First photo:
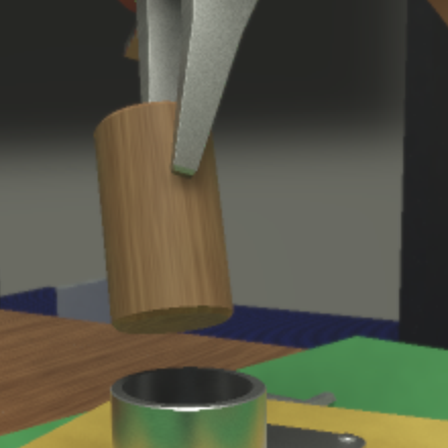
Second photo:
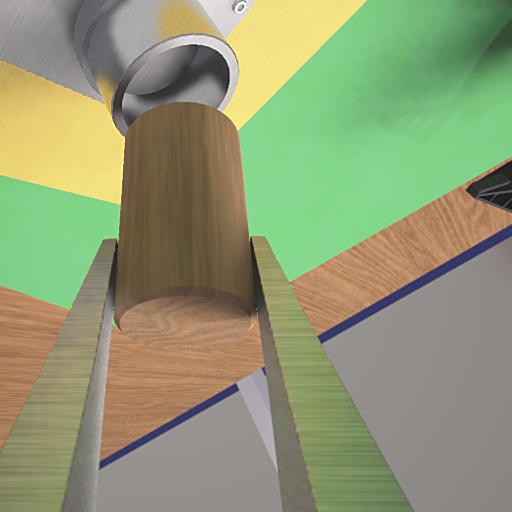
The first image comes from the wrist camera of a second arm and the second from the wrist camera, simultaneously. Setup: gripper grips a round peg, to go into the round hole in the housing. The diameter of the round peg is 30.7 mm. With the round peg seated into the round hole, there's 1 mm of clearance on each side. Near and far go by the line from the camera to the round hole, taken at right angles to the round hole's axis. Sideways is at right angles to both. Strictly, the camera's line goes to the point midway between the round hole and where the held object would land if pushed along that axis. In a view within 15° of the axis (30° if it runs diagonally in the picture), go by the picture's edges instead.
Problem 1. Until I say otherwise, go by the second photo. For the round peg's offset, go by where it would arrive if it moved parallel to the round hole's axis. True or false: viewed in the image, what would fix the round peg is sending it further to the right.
True
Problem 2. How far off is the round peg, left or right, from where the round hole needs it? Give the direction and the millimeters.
4.9 mm left
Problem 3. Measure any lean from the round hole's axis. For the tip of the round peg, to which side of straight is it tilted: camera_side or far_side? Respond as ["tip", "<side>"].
["tip", "far_side"]
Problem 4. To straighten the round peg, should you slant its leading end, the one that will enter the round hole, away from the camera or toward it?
toward
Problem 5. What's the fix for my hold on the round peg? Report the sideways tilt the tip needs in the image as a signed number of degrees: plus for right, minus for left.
-19°
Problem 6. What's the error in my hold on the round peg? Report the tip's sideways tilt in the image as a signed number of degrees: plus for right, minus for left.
19°
